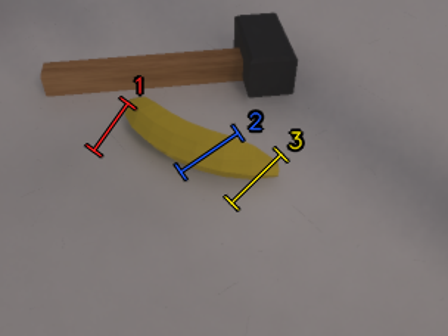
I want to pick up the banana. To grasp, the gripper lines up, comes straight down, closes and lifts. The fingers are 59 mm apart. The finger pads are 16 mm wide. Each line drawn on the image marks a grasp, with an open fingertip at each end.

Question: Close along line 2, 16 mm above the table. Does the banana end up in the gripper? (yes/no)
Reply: no
